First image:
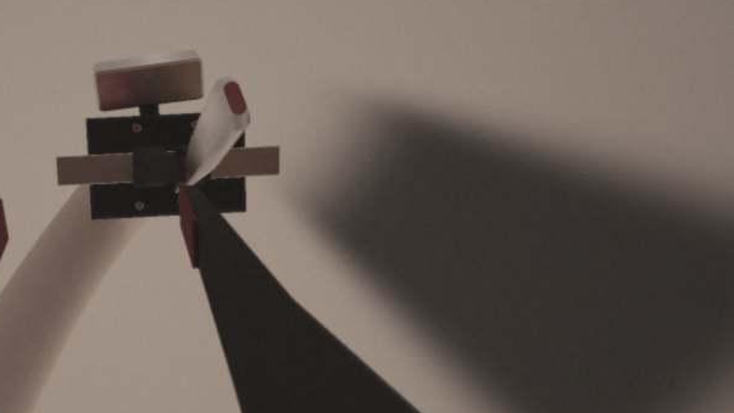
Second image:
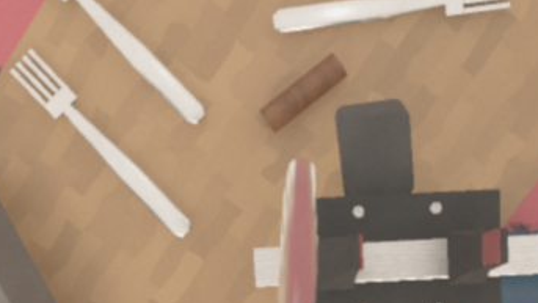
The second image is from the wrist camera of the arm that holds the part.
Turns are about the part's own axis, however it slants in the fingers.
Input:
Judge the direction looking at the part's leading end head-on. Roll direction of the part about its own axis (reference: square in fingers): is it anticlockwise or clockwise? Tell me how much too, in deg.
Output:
Anticlockwise, 16 degrees
